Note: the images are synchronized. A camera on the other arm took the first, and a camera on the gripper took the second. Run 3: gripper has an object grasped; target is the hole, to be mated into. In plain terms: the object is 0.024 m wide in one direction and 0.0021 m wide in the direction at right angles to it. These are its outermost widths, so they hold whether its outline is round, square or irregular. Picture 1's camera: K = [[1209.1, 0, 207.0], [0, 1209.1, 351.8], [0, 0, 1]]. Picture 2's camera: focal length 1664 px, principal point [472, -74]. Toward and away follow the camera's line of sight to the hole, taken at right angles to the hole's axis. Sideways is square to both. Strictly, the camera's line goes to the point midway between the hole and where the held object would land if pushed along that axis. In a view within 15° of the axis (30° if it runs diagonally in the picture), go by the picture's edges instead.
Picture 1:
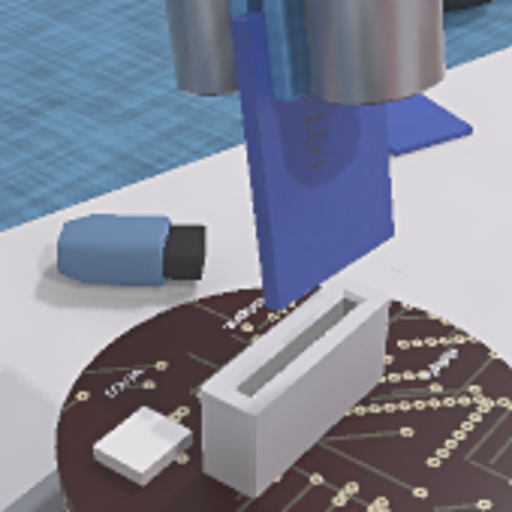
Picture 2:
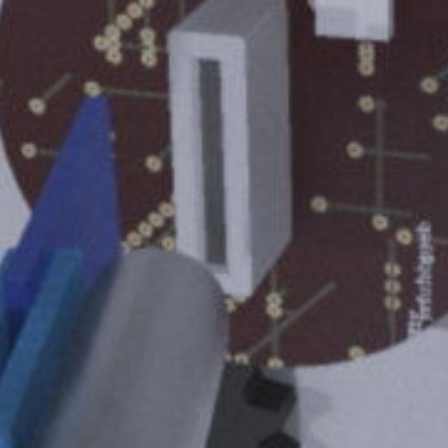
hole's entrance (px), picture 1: [299, 340]
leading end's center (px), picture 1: [333, 271]
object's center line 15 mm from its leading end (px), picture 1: [321, 147]
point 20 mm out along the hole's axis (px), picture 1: [303, 205]
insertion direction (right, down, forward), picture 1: [0.02, 0.79, 0.61]
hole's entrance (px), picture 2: [210, 166]
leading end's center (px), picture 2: [107, 200]
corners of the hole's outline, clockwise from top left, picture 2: [195, 59], [217, 61], [225, 268], [203, 266]
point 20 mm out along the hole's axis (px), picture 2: [135, 249]
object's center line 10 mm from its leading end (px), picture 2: [85, 254]
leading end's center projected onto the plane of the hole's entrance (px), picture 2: [161, 146]
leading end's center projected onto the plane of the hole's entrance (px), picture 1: [328, 363]
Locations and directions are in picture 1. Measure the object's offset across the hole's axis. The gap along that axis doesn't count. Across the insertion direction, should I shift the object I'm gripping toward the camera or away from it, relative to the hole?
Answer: I should shift it away from the camera.
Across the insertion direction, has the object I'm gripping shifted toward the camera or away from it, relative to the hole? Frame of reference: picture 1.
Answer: It has shifted toward the camera.
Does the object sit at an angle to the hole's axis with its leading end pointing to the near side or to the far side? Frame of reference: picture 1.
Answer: near side
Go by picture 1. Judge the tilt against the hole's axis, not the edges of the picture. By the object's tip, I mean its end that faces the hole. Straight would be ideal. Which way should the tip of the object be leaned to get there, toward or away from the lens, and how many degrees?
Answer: Away from the lens, 12°
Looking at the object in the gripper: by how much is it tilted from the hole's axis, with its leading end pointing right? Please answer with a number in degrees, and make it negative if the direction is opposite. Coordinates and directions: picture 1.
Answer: 7
